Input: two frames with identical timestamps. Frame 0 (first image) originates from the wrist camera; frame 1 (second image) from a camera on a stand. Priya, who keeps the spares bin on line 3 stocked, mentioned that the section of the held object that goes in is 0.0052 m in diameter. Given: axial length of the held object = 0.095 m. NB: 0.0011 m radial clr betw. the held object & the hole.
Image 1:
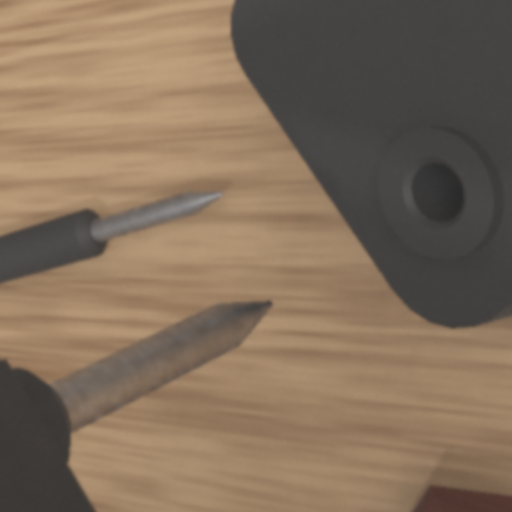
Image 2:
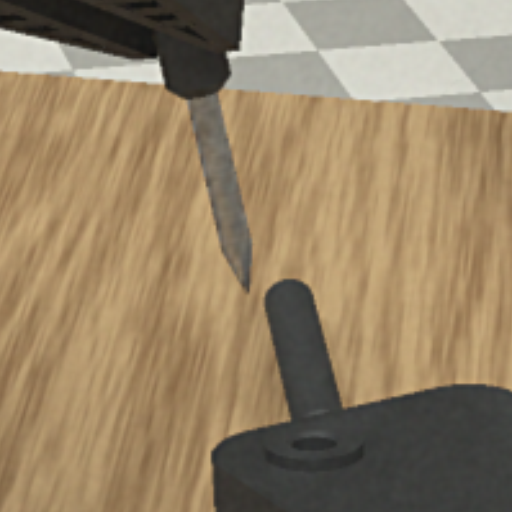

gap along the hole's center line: 22.8 mm

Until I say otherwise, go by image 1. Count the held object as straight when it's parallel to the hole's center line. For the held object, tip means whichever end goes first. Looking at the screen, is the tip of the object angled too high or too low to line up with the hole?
Too high
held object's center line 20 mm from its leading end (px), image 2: (220, 177)
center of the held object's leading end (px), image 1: (270, 303)
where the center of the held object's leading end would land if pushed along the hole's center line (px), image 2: (254, 422)
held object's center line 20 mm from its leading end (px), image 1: (151, 363)

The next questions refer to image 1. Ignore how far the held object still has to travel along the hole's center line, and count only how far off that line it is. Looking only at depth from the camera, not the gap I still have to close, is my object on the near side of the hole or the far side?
It's on the far side.

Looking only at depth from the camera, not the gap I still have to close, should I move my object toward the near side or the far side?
Toward the near side.
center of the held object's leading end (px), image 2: (247, 292)
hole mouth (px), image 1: (433, 193)
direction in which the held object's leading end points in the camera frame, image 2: [0.24, 0.95, 0.21]
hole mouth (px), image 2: (313, 440)
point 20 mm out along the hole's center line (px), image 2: (307, 324)
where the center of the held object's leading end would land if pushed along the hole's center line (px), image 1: (391, 275)

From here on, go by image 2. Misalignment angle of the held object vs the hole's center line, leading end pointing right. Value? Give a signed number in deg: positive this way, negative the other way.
9
